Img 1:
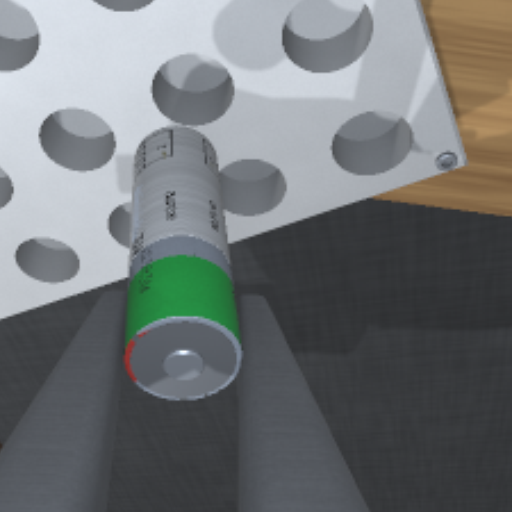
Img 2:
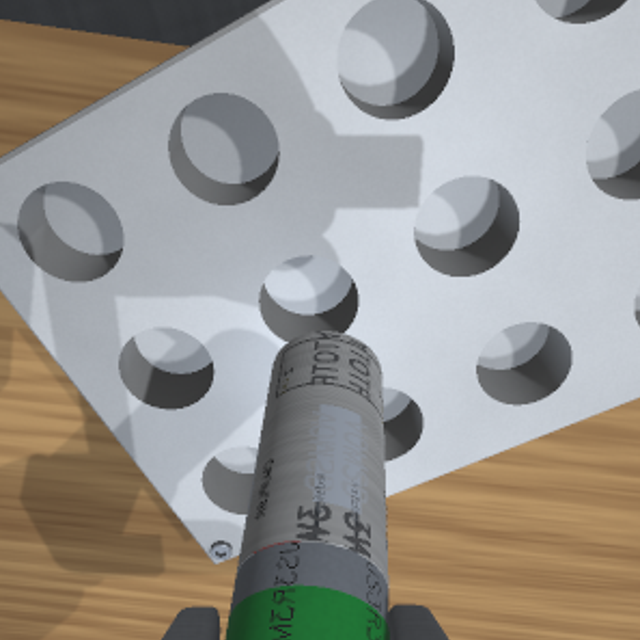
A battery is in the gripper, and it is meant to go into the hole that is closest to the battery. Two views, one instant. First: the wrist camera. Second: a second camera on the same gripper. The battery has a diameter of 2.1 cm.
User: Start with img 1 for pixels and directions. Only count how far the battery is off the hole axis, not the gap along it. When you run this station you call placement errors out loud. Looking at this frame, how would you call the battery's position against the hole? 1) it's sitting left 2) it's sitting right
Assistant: 1
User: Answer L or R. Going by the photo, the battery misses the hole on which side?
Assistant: L
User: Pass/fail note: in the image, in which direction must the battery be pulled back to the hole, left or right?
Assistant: Right
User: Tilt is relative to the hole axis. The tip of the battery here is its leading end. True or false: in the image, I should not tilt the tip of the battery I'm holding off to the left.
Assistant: True
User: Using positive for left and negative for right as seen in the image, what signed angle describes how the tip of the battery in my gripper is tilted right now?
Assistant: 4°
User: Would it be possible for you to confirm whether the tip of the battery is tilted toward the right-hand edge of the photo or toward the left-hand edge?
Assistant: It is tilted toward the left-hand edge.
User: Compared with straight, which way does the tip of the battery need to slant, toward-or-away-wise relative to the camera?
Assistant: Toward the camera
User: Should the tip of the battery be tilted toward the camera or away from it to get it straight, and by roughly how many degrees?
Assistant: Toward the camera, 9°
